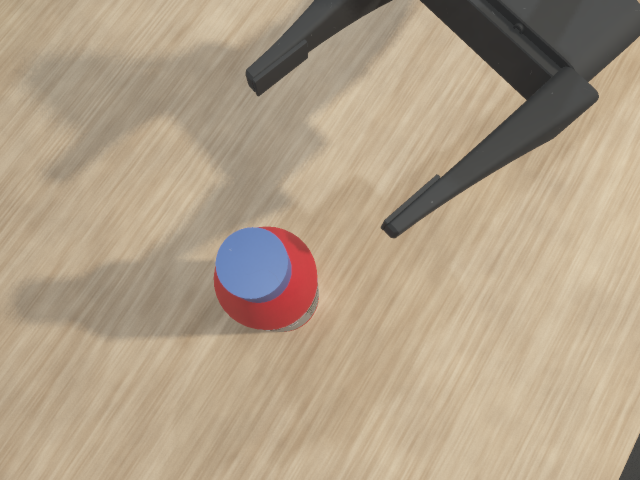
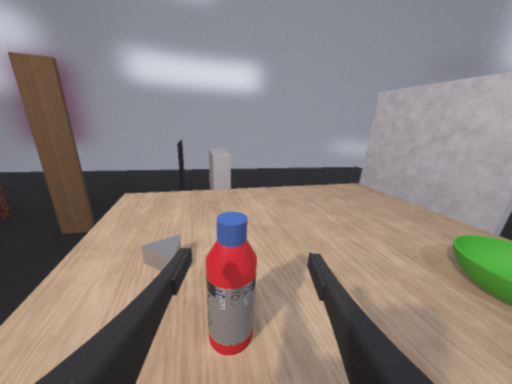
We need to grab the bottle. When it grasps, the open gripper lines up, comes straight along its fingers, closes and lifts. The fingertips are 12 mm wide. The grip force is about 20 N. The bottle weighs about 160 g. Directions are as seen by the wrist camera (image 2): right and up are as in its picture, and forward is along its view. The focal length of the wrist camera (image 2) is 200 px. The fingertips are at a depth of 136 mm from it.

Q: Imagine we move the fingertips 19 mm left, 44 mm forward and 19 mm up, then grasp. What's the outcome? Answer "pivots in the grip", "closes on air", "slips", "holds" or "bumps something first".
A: holds

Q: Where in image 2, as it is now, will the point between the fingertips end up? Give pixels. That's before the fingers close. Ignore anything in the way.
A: [230, 219]

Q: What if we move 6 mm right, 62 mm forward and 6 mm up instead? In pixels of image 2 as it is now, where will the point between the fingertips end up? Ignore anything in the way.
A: [257, 229]

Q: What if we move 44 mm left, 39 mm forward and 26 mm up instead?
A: [201, 212]
